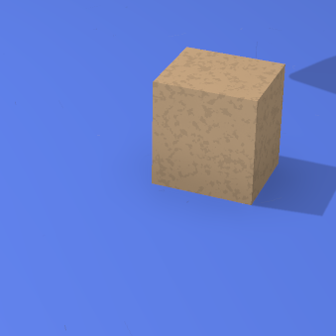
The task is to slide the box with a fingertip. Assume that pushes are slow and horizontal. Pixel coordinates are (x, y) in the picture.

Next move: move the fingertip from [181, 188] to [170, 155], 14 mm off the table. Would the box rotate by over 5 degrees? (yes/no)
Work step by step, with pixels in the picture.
In the picture, it goes mostly up.
The center of mass is at [218, 124]. Projected to the push's height, it's at [217, 152].
The push's line passes left of the center of mass.
Pushing up, left of the center of mass, turns it clockwise.
Answer: yes
